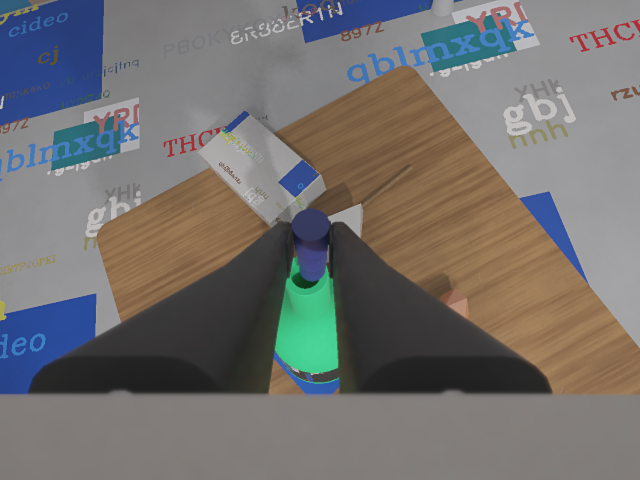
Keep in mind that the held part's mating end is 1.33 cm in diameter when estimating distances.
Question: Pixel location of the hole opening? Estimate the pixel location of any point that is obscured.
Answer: (305, 274)
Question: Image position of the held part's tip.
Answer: (312, 269)
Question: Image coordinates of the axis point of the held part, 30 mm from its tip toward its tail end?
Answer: (311, 235)
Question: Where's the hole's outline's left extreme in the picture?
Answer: (290, 277)
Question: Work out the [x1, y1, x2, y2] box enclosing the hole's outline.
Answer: [290, 260, 320, 288]
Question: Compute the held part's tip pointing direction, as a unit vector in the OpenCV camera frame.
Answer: [0.00, 0.50, 0.87]
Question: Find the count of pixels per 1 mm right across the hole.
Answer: 2.2
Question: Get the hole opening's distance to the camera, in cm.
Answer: 19.7 cm
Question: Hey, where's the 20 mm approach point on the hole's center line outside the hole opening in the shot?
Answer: (301, 256)
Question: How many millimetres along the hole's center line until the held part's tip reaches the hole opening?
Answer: 4.6 mm
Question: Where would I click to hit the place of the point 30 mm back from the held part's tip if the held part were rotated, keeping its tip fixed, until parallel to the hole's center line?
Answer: (307, 238)
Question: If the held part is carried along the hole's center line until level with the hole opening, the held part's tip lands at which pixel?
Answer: (313, 273)
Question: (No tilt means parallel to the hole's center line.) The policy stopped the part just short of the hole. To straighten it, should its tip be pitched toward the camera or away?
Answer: Its tip should be pitched away from the camera.
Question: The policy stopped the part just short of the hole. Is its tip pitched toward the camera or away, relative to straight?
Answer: Its tip is pitched toward the camera.
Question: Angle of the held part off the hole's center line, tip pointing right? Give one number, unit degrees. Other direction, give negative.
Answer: -3.2
